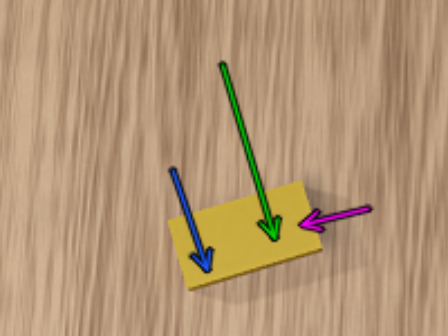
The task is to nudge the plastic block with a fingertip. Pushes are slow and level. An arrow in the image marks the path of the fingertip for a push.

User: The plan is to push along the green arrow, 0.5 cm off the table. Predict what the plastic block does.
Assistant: It slides, and turns clockwise by about 25° (seen from above).
